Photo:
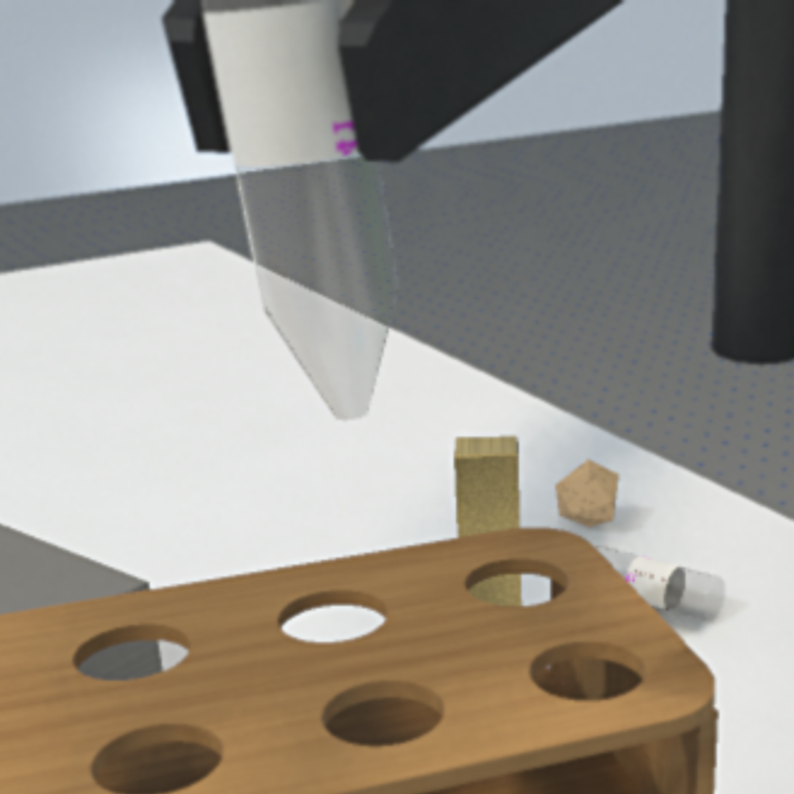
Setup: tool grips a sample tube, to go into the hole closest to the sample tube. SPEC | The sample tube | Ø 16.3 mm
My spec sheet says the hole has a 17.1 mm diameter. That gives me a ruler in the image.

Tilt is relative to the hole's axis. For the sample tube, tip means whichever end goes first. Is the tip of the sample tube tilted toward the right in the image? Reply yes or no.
yes
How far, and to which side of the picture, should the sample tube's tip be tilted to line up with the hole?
5° to the left
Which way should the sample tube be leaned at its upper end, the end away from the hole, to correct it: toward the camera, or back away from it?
Toward the camera
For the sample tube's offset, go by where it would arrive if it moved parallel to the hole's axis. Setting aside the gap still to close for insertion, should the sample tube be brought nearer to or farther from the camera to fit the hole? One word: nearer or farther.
farther
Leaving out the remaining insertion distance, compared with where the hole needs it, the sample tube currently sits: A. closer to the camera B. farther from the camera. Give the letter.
A
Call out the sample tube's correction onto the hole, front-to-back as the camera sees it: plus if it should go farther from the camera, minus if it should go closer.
+1.2 mm
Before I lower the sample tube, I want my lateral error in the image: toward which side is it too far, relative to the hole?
The left.
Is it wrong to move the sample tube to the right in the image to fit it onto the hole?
No
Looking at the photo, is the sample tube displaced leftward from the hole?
Yes
